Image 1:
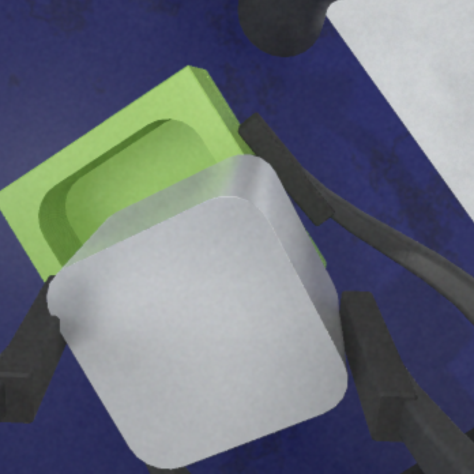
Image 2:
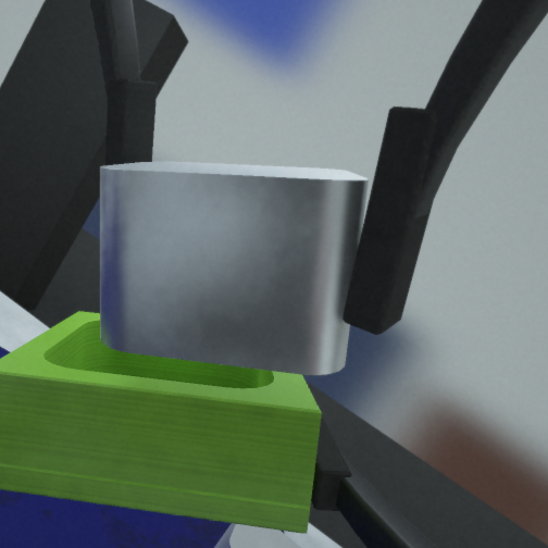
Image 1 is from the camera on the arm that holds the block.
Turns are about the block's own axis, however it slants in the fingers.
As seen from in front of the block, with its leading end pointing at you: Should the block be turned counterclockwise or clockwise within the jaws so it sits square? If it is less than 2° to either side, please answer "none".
Counterclockwise
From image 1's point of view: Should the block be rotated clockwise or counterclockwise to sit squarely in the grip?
Clockwise
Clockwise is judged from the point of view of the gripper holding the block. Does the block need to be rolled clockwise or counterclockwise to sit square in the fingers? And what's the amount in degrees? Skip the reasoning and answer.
31° clockwise
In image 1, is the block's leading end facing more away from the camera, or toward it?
Away
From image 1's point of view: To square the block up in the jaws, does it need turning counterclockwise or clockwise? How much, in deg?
31° clockwise
